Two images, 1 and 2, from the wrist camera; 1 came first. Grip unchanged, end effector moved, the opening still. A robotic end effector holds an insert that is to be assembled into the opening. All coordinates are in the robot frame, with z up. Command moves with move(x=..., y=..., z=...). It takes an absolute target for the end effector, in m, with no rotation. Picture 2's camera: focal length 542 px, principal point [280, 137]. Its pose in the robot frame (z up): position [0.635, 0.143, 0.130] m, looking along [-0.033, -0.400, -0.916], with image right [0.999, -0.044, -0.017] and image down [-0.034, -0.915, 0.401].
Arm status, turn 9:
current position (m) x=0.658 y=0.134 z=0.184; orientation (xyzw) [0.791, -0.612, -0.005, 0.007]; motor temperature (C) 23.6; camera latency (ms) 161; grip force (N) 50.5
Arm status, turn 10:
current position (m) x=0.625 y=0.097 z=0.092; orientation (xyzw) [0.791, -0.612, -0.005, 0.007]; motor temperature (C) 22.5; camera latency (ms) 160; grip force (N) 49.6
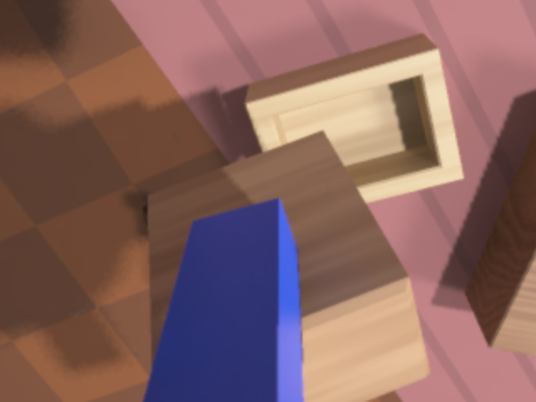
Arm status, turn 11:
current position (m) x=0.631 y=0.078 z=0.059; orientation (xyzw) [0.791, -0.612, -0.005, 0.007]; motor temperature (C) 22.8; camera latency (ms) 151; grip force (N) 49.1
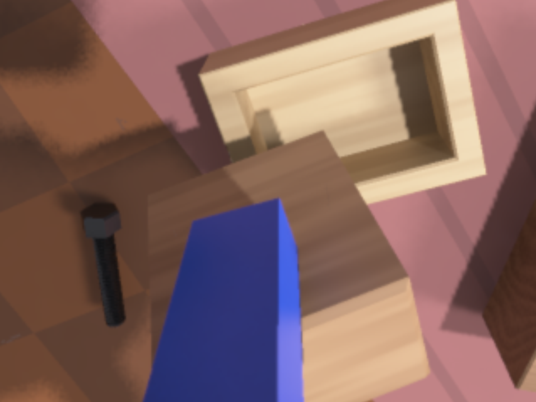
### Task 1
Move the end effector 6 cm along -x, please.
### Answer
move(x=0.571, y=0.078, z=0.059)
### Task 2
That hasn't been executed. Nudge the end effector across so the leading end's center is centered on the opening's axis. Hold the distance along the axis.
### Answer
move(x=0.652, y=0.091, z=0.059)
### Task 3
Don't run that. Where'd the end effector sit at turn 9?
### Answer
x=0.658 y=0.134 z=0.184
